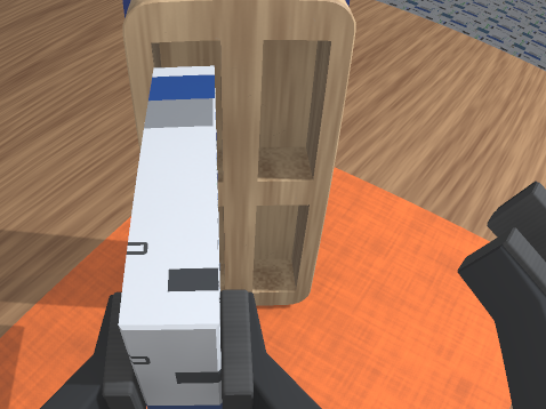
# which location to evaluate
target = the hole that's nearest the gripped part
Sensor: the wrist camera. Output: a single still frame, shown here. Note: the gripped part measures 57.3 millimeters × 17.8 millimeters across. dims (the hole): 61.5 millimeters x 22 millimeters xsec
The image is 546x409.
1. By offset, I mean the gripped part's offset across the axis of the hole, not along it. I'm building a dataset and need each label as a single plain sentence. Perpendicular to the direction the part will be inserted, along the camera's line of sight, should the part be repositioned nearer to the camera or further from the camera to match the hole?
It should be repositioned further from the camera.
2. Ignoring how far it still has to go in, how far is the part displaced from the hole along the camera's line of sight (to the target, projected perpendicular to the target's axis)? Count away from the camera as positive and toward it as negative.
-1.5 mm
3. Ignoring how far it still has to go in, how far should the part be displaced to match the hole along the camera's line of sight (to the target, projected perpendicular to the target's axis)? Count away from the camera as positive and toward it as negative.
+1.5 mm
